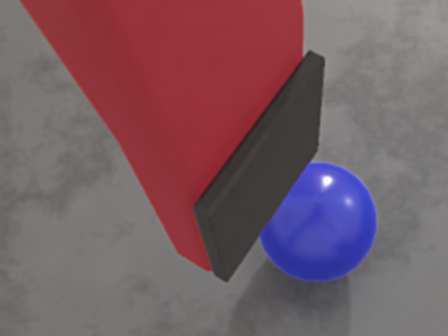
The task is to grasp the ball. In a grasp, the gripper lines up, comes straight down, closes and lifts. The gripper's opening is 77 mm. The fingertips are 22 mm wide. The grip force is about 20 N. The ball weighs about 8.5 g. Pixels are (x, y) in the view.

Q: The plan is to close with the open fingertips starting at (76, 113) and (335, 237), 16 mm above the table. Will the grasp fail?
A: Yes.
